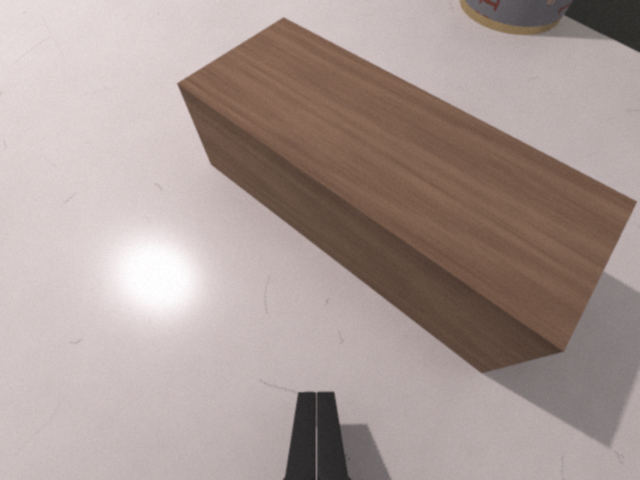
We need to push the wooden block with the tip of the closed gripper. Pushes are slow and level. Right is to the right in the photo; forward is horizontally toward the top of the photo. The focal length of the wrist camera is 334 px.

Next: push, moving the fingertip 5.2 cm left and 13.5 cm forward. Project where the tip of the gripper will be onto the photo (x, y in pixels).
(210, 93)

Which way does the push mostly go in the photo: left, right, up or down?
up

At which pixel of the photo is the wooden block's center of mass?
(373, 178)

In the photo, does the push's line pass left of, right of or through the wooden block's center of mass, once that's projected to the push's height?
Left of it

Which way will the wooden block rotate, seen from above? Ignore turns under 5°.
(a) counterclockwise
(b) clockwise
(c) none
b
